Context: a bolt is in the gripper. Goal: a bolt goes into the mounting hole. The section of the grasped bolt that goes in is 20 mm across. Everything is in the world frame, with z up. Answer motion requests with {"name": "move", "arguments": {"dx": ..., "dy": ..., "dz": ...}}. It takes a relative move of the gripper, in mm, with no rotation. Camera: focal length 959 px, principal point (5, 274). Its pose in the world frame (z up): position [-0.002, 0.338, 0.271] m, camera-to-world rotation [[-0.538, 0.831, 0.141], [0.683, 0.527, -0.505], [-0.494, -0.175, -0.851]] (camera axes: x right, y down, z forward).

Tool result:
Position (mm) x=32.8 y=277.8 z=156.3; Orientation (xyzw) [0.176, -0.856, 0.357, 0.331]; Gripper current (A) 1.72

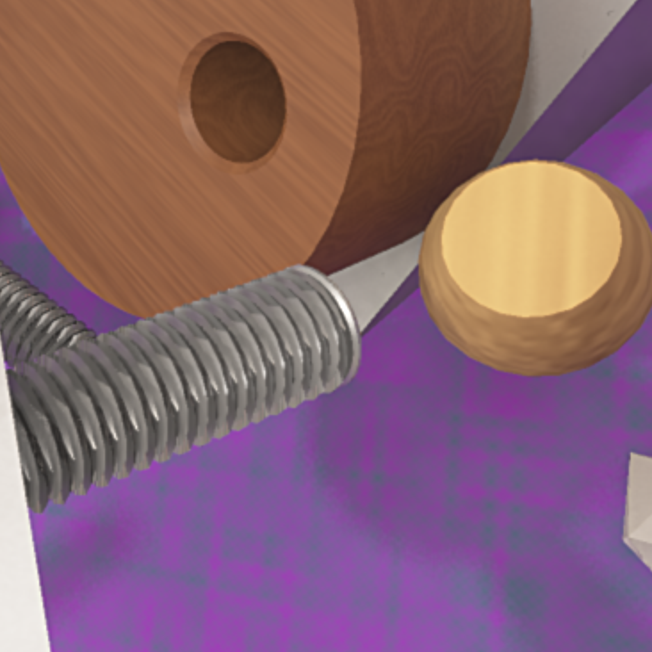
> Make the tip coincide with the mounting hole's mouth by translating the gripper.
{"name": "move", "arguments": {"dx": -22.9, "dy": -35.1, "dz": -5.4}}
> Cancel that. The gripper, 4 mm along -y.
{"name": "move", "arguments": {"dx": 0.0, "dy": -4.0, "dz": 0.0}}
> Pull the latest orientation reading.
[0.176, -0.856, 0.357, 0.331]
